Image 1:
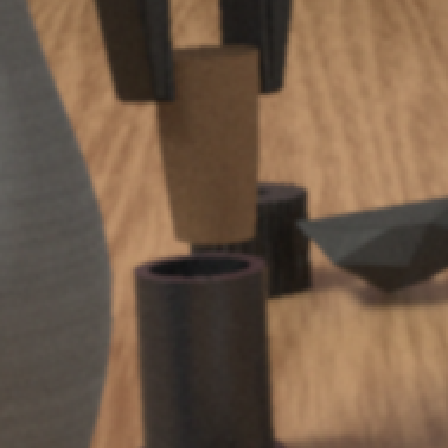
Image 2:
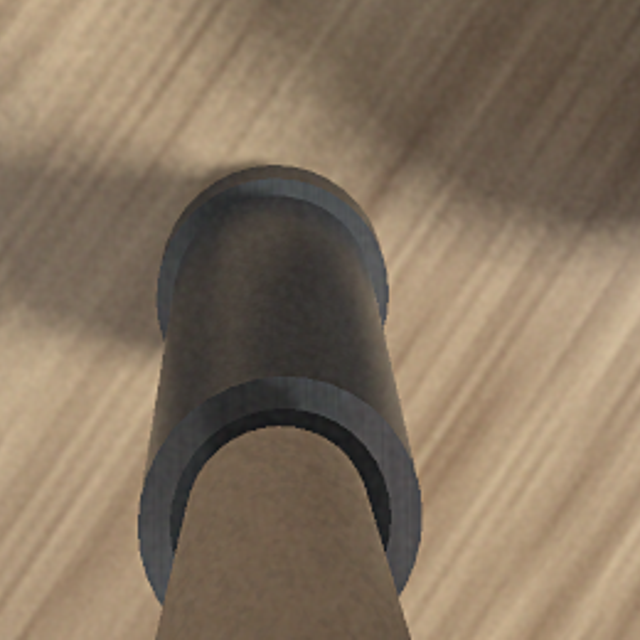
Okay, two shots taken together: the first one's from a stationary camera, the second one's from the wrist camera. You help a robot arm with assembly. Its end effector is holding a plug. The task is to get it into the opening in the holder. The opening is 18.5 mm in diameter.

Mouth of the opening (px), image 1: [199, 266]
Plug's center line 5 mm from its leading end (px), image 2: [279, 575]
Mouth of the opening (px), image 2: [281, 521]
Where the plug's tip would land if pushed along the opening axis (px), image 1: [216, 270]
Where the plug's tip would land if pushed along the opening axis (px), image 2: [276, 461]
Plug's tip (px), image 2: [277, 520]
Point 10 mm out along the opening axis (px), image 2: [284, 630]
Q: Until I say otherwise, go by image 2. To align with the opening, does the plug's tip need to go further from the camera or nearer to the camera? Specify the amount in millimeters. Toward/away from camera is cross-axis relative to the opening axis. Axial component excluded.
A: 4.9 mm further
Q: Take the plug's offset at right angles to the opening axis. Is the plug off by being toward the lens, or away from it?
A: Toward the lens, 4.9 mm.
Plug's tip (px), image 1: [214, 236]
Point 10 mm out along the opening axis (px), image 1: [196, 211]
